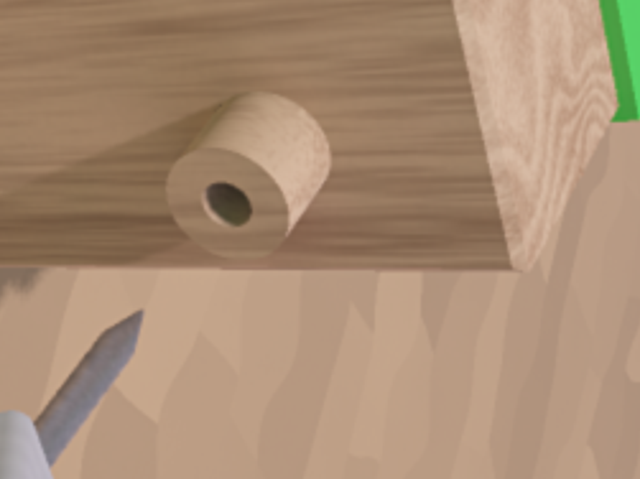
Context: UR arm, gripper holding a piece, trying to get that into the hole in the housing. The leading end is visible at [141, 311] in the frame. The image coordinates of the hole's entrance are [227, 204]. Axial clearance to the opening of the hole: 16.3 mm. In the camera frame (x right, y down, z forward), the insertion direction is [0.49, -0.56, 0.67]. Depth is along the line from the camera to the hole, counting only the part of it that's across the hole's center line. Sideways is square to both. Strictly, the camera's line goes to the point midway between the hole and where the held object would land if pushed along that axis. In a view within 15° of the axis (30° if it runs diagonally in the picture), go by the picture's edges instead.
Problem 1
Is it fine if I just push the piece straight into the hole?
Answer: Yes. It's lined up and straight, so slide it straight in.
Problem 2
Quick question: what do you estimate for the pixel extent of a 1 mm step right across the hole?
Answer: 11.6
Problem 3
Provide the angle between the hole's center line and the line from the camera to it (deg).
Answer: 41
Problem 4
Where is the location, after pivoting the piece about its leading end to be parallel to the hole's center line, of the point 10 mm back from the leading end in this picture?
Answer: [88, 383]
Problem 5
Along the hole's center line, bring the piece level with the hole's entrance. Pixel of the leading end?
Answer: [220, 205]
